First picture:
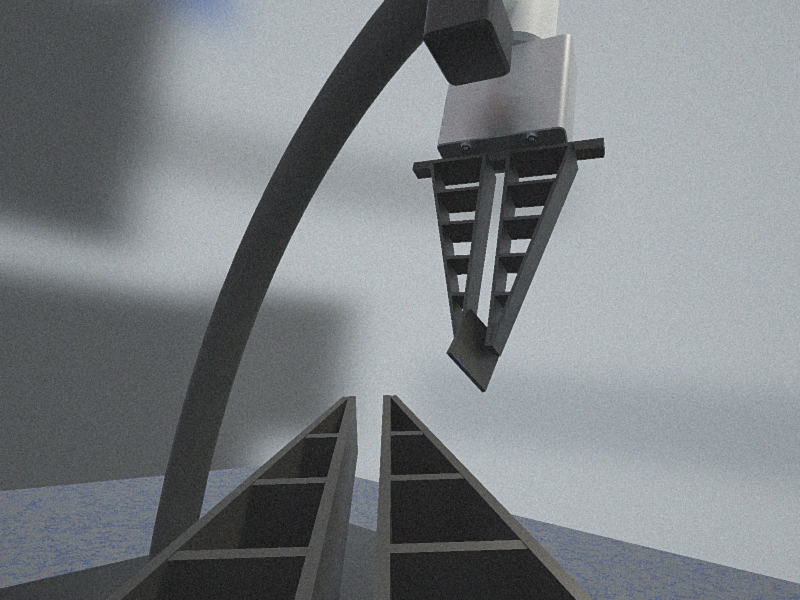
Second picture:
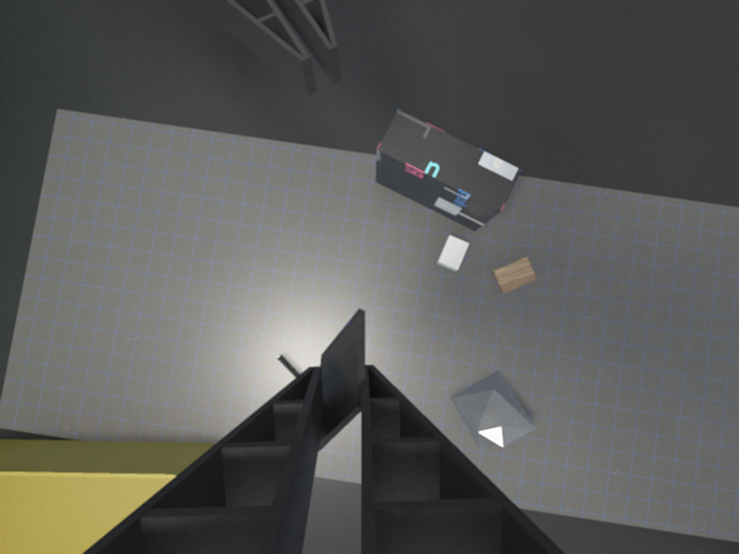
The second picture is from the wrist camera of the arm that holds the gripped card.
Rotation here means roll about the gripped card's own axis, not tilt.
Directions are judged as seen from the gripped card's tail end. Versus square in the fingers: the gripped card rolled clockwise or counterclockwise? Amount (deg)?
clockwise, 31°
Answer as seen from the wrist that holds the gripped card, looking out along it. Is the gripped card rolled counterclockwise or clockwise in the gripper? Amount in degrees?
clockwise, 31°
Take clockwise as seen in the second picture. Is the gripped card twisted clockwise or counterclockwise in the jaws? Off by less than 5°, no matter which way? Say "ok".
clockwise
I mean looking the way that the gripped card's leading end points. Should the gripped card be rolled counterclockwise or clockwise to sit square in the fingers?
counterclockwise
